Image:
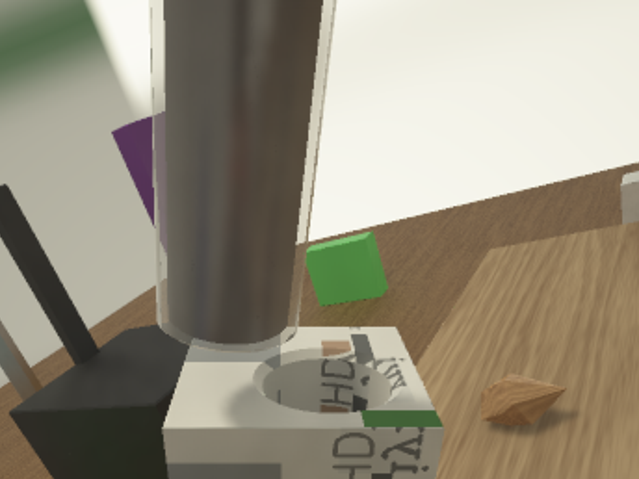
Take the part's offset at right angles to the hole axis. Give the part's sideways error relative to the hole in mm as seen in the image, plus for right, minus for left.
-20.8 mm
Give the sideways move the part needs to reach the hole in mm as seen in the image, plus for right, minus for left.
+20.8 mm
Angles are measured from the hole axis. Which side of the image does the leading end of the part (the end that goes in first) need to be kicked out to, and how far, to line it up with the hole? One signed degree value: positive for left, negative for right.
-5°
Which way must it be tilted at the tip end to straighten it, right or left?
right
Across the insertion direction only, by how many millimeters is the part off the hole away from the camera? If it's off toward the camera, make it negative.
-7.5 mm
